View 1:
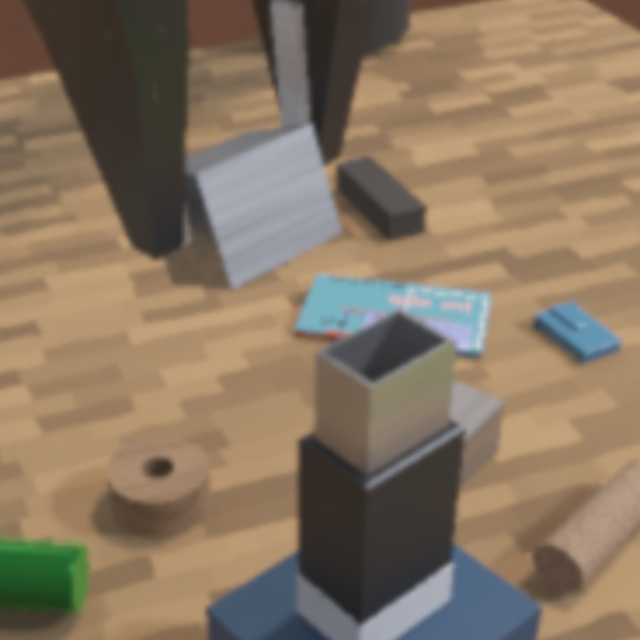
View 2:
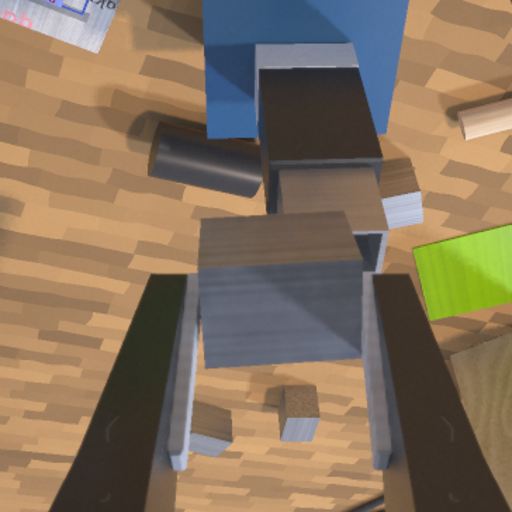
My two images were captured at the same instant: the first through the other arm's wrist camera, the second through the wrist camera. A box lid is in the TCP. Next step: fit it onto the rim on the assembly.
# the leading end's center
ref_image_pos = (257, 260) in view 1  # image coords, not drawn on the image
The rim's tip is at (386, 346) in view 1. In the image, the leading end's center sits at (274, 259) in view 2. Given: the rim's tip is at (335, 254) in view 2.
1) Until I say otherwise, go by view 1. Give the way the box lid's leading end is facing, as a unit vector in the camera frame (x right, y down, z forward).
[0.29, 0.91, 0.31]
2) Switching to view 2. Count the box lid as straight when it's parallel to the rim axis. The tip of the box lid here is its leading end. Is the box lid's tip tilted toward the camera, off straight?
No.
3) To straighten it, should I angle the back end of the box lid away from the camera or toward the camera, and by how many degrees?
Away from the camera, 23 degrees
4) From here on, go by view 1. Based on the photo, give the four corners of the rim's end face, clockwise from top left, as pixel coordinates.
(315, 352), (400, 307), (457, 340), (370, 388)
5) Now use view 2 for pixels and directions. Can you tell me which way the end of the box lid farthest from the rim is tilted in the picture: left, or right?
Right
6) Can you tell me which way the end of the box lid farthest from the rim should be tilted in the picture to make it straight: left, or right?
Left
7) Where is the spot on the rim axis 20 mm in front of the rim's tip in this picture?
(350, 337)
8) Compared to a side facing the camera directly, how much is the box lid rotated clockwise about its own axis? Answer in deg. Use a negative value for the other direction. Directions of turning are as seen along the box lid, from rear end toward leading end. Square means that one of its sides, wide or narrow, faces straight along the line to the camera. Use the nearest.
5
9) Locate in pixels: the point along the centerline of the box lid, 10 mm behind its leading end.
(278, 287)
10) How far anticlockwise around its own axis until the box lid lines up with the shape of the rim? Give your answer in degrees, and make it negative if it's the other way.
-2
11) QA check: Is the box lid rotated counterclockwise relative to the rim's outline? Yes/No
Yes
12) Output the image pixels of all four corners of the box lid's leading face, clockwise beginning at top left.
(200, 217), (343, 209), (343, 298), (207, 306)
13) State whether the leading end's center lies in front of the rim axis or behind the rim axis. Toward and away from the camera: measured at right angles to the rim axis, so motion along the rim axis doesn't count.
In front
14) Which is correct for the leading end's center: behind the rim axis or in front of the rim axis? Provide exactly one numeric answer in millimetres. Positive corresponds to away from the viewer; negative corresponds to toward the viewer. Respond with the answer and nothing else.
-18
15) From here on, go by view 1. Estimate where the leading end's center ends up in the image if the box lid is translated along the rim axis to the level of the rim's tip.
(259, 335)
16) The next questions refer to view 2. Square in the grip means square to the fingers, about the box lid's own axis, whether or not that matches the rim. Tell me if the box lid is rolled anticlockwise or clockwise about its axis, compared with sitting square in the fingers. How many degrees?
2° anticlockwise
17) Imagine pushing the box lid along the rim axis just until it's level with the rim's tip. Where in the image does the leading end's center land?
(267, 197)
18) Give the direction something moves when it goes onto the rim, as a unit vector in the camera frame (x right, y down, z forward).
[-0.08, -0.69, 0.72]
